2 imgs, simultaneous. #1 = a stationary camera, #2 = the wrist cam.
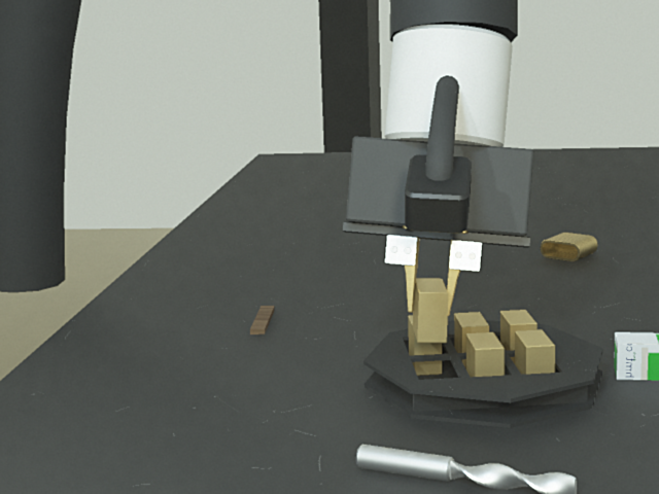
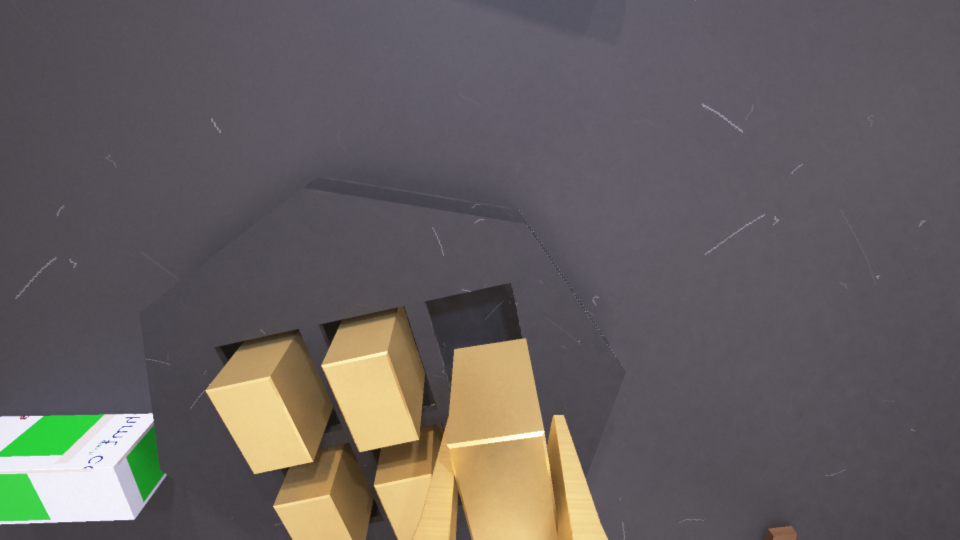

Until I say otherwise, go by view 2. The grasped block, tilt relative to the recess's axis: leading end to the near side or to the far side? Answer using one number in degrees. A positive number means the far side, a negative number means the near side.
1
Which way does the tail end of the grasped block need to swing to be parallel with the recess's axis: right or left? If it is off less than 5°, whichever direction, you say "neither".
neither
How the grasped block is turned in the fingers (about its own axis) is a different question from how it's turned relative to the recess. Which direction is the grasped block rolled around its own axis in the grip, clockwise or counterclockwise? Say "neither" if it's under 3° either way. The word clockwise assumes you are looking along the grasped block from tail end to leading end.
Counterclockwise
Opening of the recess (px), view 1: (434, 367)
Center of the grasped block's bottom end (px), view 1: (429, 334)
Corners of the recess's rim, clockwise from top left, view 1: (410, 358), (450, 356), (460, 377), (418, 379)
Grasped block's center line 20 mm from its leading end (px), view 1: (430, 303)
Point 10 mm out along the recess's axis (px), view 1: (434, 352)
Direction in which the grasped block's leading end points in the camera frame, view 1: [-0.02, 0.97, 0.25]
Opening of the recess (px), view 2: (481, 347)
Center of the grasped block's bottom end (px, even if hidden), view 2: (499, 393)
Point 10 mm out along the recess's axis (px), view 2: (483, 368)
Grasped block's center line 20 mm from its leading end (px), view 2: (504, 455)
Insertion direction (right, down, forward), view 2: [-0.06, -0.40, 0.92]
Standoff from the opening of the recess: 21 mm
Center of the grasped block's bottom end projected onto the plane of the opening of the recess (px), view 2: (492, 346)
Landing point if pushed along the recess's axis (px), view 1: (429, 367)
